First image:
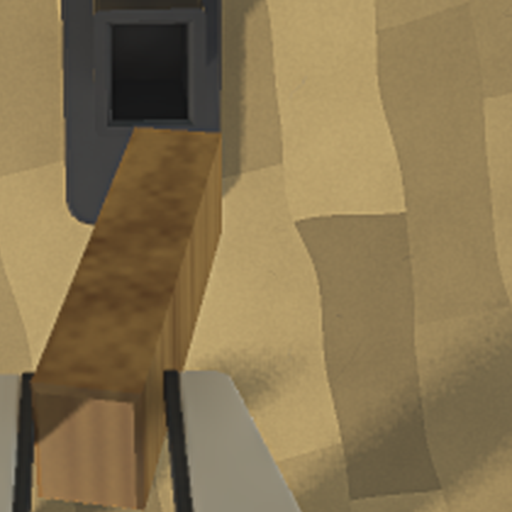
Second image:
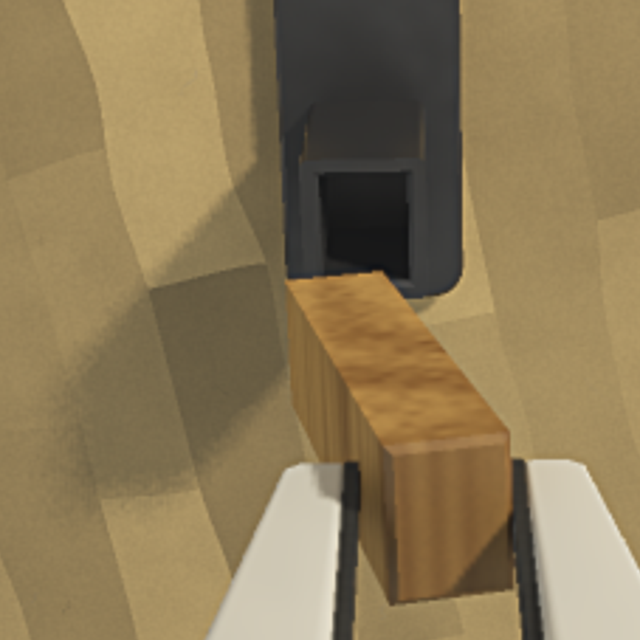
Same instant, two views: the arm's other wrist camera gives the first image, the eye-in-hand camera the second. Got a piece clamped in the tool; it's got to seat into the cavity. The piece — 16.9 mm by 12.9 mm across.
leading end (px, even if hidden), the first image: (179, 177)
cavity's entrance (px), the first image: (150, 74)
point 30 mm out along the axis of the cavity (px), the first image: (157, 134)
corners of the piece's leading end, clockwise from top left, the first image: (141, 129), (217, 135), (217, 224), (143, 218)
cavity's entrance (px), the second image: (364, 230)
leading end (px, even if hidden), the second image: (335, 336)
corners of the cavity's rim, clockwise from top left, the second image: (318, 177), (407, 176), (409, 282), (322, 283)
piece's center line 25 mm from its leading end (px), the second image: (373, 396)
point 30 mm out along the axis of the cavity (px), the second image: (359, 310)
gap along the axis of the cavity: 42.8 mm
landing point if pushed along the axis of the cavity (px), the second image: (346, 217)
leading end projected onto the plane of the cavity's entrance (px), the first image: (165, 85)
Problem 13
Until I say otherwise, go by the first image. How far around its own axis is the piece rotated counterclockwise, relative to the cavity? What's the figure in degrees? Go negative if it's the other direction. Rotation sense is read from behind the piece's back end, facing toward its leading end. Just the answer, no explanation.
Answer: 0
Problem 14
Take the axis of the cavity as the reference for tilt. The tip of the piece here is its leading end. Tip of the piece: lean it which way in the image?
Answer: Left
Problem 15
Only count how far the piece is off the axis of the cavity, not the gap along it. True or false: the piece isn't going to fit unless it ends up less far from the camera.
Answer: True
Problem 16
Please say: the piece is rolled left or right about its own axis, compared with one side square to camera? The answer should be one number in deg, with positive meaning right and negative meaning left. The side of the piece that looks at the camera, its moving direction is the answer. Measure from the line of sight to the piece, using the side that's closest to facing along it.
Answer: -17
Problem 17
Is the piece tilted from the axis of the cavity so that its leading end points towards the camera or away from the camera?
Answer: towards
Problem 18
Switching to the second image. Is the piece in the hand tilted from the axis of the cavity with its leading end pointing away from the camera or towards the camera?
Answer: away
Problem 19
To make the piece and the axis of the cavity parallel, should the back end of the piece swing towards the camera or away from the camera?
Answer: away
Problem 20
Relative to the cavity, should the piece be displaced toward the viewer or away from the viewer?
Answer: Away from the viewer
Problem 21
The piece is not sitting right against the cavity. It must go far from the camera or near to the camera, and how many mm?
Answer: Far from the camera, by 1.8 mm.
